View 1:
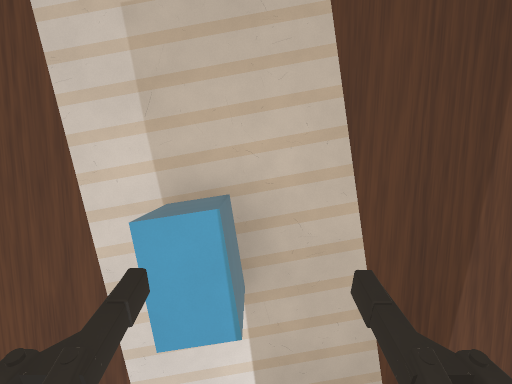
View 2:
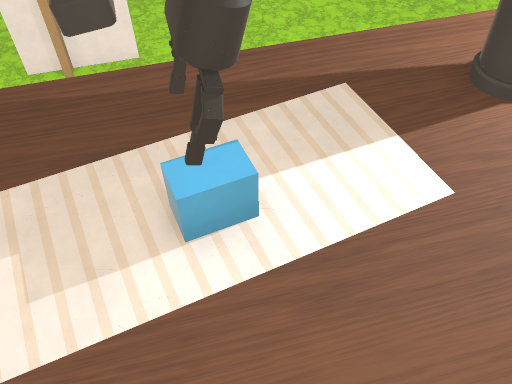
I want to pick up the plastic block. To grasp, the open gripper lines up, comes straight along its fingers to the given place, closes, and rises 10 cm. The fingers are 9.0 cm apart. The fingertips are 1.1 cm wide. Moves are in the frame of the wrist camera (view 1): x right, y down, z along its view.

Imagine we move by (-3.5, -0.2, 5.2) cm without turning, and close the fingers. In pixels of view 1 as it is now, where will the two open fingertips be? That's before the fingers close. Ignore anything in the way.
(126, 249) and (267, 250)

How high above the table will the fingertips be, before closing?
3.4 cm

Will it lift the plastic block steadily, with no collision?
Yes
